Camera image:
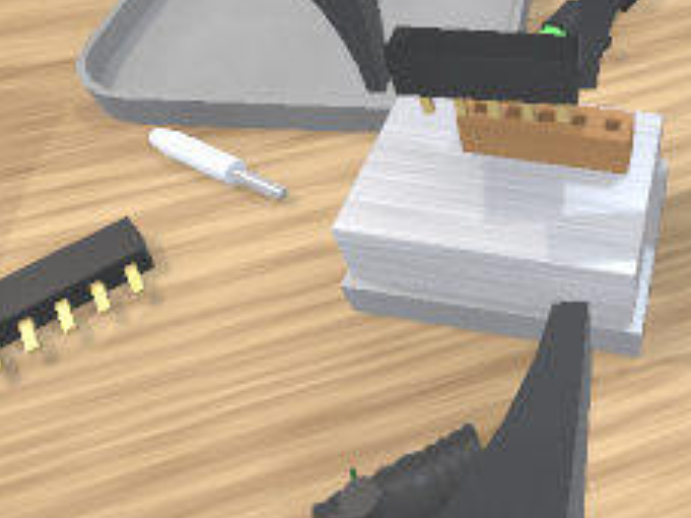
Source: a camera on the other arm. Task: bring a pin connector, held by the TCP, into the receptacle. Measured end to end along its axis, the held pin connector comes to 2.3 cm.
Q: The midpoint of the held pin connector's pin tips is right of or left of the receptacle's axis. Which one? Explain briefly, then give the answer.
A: Leading end at (496, 114), receptacle at (545, 115)
Gap along the axis ≈ 1.7 mm
Pushed straight in, it lands at (497, 119)
Its miss has a component of 48.9 px left
Scale that way ≈ 4.26 px/mm
Offset = 48.9 / 4.26 = 11.5 mm
So: left
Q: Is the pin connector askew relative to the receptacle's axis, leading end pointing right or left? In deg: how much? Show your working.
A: Leading end at (496, 114)
20 mm back along its center line: (483, 52)
If it were straight, that would be at (486, 53)
The difference has a component of 3.0 px left
At about 4.7 px/mm, that's 3.0 / 4.7 = 0.6 mm
Its back end leans asin(0.6 / 20) = 2° that way, so its leading end points right
So: right, 2 degrees
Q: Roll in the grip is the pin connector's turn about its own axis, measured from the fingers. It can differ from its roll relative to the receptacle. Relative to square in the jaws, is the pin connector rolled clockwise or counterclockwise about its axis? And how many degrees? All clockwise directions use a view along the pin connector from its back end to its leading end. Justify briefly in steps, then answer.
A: Across its leading end, its midline runs from (424, 110) to (568, 119)
Square in the fingers, that would run from (422, 118) to (569, 110)
So it's rolled about 9° clockwise
So: clockwise, 9 degrees
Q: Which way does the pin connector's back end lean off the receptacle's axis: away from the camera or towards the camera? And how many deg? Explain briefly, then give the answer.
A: Leading end at (496, 114)
20 mm back along its center line: (483, 52)
If it were straight, that would be at (486, 53)
The difference has a component of 1.2 px away from the camera
At about 3.17 px/mm, that's 1.2 / 3.17 = 0.4 mm
Its back end leans asin(0.4 / 20) = 1° that way, so its leading end points towards the camera
So: away, 1 degree
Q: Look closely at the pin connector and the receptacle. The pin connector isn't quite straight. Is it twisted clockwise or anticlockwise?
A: anticlockwise
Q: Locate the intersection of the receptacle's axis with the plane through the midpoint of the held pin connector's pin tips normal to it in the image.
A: (545, 110)
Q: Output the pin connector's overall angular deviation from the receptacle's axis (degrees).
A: 2 degrees
